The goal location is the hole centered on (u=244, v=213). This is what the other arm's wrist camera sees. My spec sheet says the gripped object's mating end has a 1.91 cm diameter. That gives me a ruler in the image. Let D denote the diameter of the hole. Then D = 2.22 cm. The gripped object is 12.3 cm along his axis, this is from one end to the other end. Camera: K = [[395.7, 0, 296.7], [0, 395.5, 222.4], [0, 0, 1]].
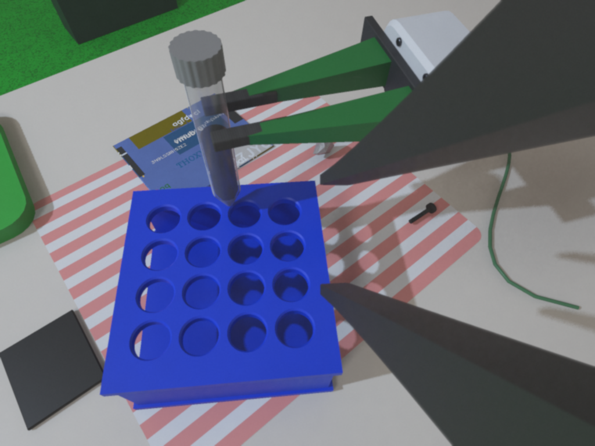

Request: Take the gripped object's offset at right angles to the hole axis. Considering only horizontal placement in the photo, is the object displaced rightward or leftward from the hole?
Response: It's displaced leftward.
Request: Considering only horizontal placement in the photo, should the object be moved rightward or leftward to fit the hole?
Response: It should be moved rightward.
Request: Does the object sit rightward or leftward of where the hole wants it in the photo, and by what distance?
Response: Leftward, 9 mm
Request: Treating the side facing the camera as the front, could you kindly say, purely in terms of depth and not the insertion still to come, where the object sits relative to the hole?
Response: Behind it
